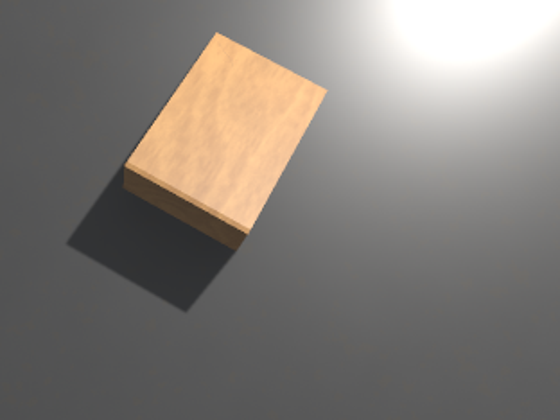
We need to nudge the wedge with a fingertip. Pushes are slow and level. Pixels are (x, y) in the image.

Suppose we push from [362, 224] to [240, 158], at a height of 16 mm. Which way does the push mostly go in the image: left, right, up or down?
left

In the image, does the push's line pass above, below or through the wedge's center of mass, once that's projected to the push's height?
Through it

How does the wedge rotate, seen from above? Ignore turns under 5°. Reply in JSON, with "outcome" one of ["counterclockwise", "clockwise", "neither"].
{"outcome": "neither"}
